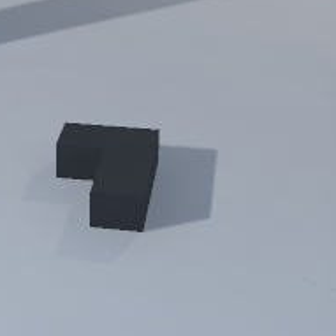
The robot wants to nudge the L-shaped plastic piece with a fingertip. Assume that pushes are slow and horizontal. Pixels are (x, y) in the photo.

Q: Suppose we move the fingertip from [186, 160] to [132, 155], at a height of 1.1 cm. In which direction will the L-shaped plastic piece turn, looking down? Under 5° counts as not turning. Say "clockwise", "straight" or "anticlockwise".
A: anticlockwise
